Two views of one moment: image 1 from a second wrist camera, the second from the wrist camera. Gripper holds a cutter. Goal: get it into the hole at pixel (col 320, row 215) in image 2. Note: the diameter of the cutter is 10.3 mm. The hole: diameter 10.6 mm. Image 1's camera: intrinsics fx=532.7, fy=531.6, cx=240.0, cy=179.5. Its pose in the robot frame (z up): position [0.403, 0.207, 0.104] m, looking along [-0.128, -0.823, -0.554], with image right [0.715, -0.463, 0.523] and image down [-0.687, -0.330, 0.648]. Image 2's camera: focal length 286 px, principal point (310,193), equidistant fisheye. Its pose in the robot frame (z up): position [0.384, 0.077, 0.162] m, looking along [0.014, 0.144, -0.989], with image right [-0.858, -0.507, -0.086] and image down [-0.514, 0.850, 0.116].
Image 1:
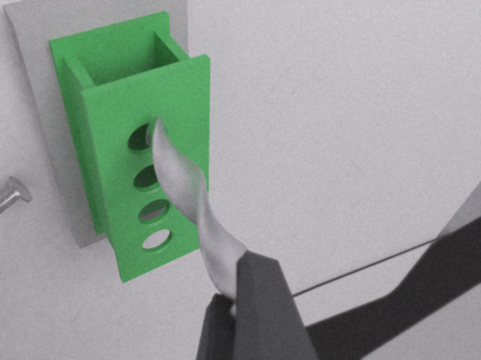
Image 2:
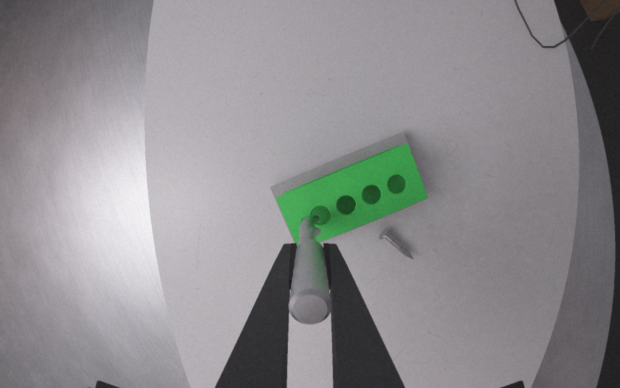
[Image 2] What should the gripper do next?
Swing the cutter's tail end 4.9 degrees to the left, pivoting on its leading end. Shift the cutter 0.6 cm to the right and 0.2 cm toward the top of the picture. Then guide it straight in.
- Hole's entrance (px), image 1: (147,140)
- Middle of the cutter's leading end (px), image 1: (154,131)
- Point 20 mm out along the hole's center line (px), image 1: (182,190)
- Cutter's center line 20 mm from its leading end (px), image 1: (187,188)
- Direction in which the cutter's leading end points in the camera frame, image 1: [-0.47, -0.71, 0.53]
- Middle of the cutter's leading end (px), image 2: (310,219)
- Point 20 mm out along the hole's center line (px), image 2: (318,223)
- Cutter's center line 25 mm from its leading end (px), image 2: (310,232)
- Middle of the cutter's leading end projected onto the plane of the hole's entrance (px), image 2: (310,218)
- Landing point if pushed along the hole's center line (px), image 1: (148,122)
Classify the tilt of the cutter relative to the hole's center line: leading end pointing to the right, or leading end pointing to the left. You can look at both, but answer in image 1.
Right
